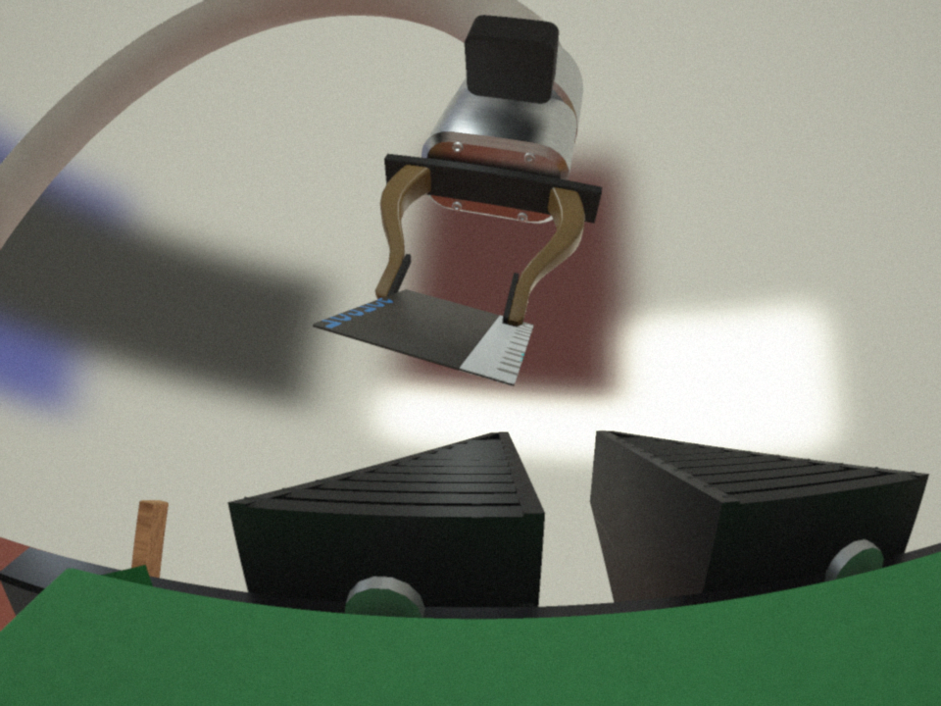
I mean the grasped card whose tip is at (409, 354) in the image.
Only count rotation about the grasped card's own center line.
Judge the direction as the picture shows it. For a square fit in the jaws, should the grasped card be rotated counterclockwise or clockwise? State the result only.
counterclockwise
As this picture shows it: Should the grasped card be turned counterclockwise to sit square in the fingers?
yes
